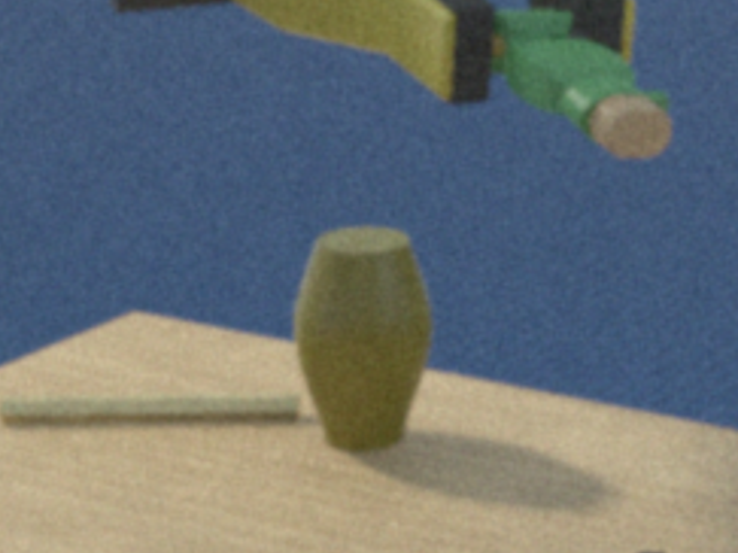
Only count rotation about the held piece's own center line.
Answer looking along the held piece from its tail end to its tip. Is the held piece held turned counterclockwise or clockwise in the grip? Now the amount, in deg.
5.6 degrees counterclockwise
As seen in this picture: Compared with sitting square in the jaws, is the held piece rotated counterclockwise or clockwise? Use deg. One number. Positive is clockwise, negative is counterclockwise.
5.6
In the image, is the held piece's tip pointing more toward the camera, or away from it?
Toward
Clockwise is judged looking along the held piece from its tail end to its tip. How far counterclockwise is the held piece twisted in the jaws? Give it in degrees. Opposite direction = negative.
5.6
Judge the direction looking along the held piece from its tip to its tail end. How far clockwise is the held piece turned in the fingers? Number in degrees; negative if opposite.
5.6
